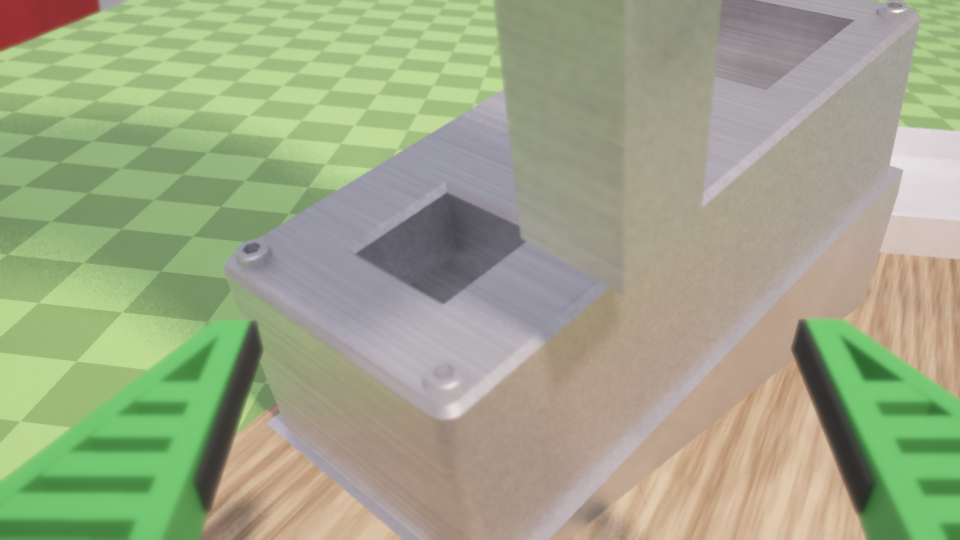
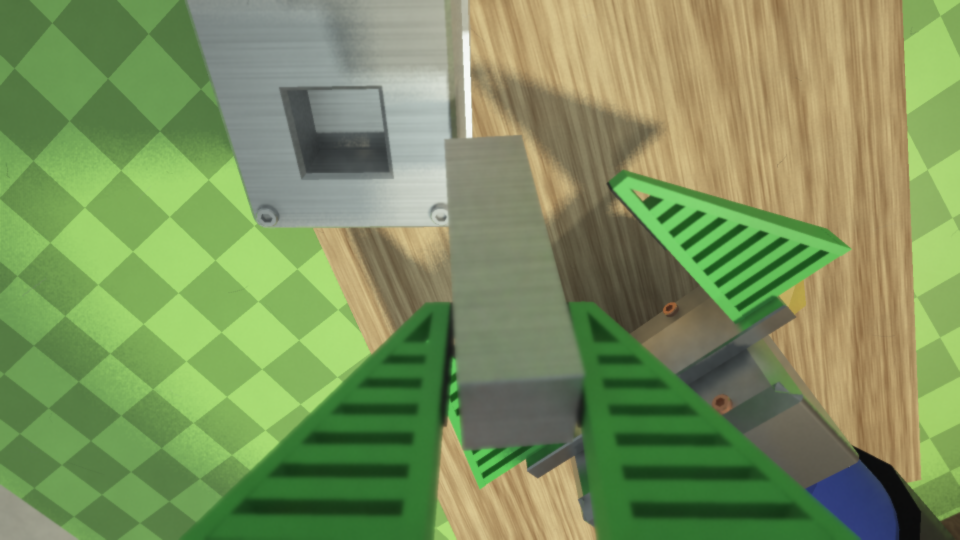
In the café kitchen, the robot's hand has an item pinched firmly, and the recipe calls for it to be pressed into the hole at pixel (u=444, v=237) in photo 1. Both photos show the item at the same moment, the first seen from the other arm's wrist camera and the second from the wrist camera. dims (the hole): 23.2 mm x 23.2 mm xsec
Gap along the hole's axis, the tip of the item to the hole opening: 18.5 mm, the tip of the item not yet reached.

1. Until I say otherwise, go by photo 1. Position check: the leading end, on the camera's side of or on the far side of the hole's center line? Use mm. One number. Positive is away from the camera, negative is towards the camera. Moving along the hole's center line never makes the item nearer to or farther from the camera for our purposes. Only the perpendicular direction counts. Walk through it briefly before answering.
Photo 1: leading end at [610, 230], hole at [444, 237]
Photo 2: leading end at [483, 169], hole at [339, 135]
Let g be the gap along the axis, d the offset away from photo 1's camera, and s the offset to the right in photo 1
s ≈ 25.7 mm
In photo 1 it looks -3.2 mm out along the axis: 0.81 g + 0.59 d - 0.06 s = -3.2
In photo 2 it looks 31.8 mm across the axis (right is positive): -0.99 d + 0.15 s = 31.8
Solving: g = 18.5 mm, d = -28.2 mm
Answer: -28.2
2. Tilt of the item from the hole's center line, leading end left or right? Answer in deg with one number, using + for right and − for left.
0
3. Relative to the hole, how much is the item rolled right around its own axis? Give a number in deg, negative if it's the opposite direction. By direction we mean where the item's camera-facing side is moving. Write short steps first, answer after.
Across its leading end, its midline runs from [561, 205] to [663, 257]
Matched to the hole, that would run from [561, 205] to [663, 257]
So it's rolled about 0°
Answer: 0
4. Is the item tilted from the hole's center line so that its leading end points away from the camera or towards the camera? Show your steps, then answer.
If it were straight, the item would be seen about 53° from end-on
It's seen about 46° from end-on
Its rear end leans 53 - 46 = 7° towards the camera, so its leading end points away from the camera
Answer: Away
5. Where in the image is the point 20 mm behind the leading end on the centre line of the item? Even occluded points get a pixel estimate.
[609, 111]
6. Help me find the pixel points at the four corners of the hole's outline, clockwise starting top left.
[353, 247], [445, 186], [536, 227], [442, 298]
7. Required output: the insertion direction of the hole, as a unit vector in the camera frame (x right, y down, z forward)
[0.12, 0.77, 0.63]
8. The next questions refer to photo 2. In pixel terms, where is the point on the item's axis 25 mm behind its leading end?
[493, 236]
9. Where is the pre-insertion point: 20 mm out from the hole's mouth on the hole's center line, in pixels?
[320, 170]
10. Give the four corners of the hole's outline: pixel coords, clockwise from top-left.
[285, 92], [377, 90], [388, 174], [305, 175]
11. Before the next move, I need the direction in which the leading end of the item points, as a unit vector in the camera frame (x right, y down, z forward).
[-0.07, -0.67, 0.74]
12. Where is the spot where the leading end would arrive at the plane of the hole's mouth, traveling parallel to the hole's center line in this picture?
[484, 136]
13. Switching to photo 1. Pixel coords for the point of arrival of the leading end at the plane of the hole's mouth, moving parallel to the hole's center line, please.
[613, 328]
